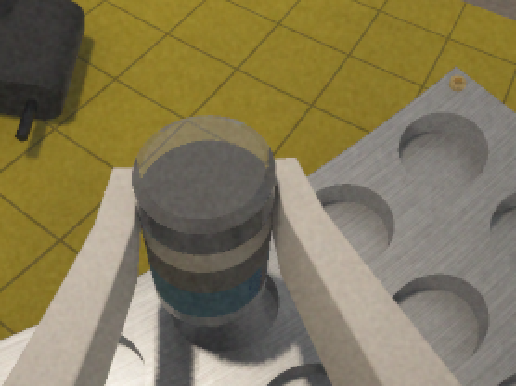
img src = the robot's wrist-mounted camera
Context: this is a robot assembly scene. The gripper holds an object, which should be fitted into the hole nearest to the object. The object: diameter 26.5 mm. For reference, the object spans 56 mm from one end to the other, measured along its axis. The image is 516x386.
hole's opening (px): [224, 303]
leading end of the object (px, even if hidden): [210, 279]
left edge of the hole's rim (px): [170, 306]
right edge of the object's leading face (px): [257, 276]
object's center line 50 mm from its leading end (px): [204, 182]
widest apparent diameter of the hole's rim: 109 px
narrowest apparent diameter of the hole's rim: 93 px
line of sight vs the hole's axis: 21°
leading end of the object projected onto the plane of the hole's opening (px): [211, 299]
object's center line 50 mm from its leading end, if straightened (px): [204, 182]
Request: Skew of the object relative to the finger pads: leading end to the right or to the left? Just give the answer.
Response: right
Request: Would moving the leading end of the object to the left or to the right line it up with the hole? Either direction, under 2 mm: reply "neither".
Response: right
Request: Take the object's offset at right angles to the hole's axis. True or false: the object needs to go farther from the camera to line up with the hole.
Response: False
